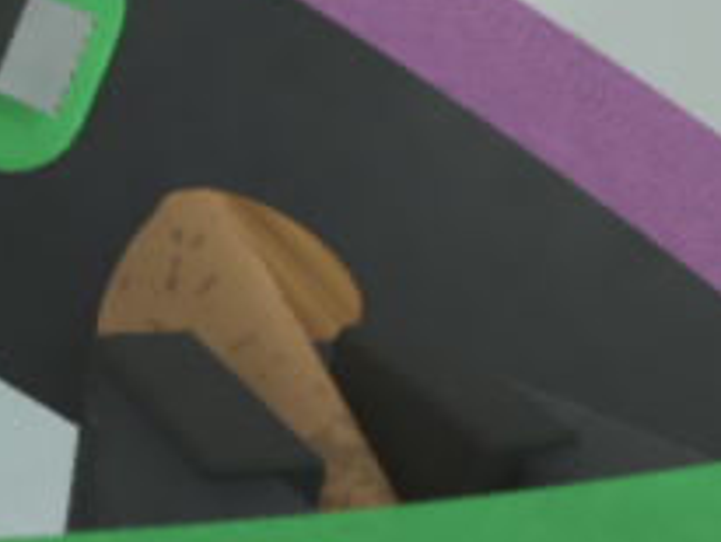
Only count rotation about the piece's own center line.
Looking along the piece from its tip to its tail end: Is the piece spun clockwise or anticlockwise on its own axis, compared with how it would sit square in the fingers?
Anticlockwise
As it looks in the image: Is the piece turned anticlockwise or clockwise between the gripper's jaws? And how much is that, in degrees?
Clockwise, 7 degrees
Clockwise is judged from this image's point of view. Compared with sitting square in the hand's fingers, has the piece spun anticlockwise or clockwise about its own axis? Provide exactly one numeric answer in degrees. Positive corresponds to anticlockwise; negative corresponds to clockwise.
-7
